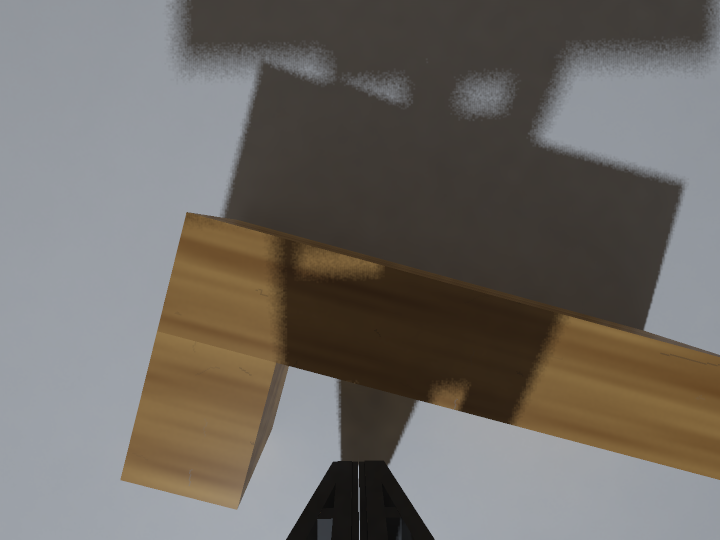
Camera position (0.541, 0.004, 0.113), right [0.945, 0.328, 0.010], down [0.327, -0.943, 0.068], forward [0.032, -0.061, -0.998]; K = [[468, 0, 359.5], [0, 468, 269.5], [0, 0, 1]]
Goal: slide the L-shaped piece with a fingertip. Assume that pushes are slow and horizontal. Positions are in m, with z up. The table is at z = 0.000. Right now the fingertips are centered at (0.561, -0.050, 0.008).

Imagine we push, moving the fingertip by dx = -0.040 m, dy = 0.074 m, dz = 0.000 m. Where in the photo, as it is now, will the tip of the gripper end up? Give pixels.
(298, 122)

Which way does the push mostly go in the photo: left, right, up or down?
up

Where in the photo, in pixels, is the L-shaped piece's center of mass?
(399, 343)

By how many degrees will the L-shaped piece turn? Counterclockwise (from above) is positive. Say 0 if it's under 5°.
-35

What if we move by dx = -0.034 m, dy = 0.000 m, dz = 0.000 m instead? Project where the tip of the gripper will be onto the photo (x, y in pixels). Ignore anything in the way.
(218, 441)
